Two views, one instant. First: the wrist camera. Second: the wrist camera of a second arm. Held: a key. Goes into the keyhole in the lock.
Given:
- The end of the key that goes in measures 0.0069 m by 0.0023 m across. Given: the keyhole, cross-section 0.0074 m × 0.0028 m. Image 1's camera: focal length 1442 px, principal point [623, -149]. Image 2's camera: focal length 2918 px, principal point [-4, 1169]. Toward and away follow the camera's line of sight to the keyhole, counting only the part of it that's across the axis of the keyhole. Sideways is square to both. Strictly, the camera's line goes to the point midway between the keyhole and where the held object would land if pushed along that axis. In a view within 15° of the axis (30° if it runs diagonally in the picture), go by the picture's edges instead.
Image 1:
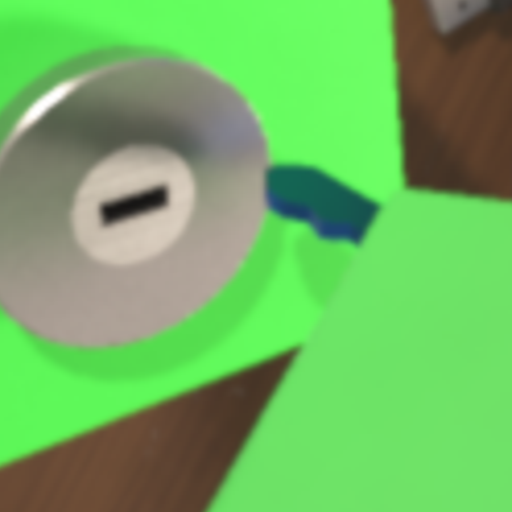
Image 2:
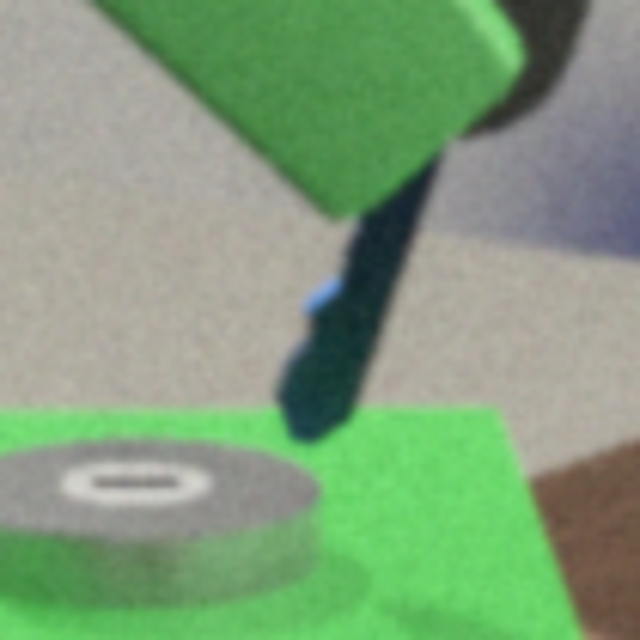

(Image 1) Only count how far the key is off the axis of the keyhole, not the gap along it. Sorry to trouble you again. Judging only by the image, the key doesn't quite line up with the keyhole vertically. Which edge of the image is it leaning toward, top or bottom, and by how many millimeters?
Top, 10.9 mm

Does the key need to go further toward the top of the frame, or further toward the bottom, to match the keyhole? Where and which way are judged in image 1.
Further toward the bottom

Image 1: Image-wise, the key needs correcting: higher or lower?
Lower

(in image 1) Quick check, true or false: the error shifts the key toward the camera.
False

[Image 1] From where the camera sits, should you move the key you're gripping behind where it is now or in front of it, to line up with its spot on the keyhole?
In front

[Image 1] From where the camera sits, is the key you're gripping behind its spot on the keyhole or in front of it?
Behind

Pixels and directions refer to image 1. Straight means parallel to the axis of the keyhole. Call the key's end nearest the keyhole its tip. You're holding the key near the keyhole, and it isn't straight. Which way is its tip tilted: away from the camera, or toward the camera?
toward

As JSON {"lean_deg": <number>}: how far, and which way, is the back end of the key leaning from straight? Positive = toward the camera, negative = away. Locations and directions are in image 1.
{"lean_deg": -18}

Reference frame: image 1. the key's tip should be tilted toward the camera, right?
no
